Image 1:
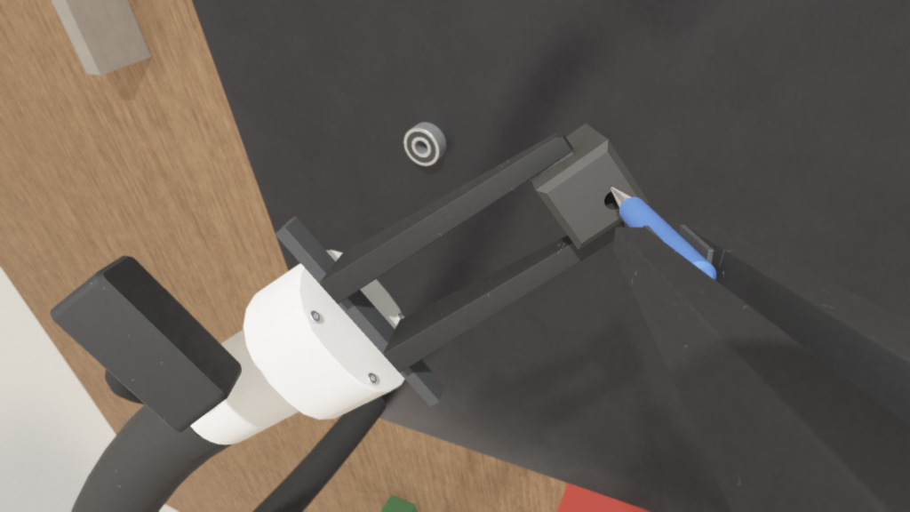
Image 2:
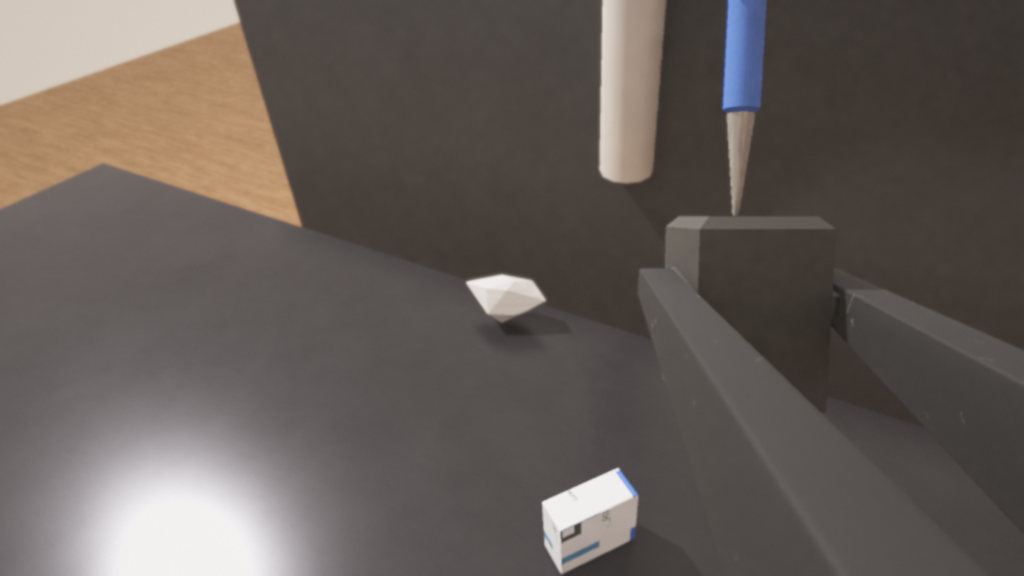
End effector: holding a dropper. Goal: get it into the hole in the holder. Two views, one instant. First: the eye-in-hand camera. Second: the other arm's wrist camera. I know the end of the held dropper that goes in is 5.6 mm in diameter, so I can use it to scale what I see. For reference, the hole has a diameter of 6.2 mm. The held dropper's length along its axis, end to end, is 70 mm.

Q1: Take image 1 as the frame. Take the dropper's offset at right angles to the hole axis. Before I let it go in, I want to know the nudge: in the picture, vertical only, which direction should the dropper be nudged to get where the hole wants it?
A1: Down
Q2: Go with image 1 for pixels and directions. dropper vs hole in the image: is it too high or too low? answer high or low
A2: high
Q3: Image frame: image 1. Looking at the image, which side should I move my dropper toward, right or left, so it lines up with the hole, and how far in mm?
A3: Right, 1 mm
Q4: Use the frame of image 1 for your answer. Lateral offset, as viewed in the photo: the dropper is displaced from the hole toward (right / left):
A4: Left
